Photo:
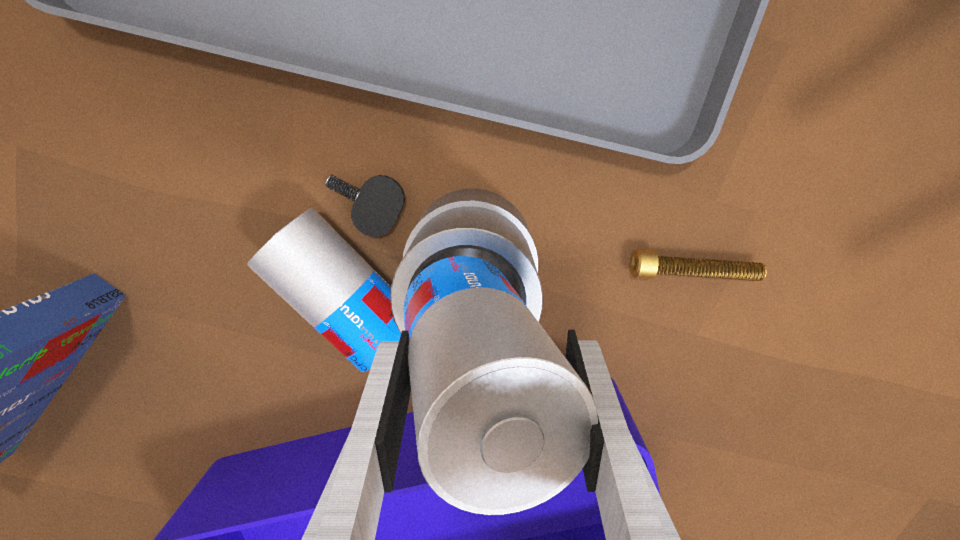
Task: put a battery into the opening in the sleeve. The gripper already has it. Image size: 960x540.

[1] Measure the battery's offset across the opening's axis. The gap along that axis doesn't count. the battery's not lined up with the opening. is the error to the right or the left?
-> to the left
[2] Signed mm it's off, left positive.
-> 1.9 mm
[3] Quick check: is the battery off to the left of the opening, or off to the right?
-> It's off to the left.
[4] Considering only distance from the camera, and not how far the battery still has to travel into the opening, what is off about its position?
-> It is too far from the camera
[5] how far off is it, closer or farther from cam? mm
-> farther, 0.8 mm
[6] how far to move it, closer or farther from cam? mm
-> closer, 0.8 mm
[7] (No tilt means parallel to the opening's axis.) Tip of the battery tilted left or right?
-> Left
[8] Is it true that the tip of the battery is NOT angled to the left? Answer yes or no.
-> no
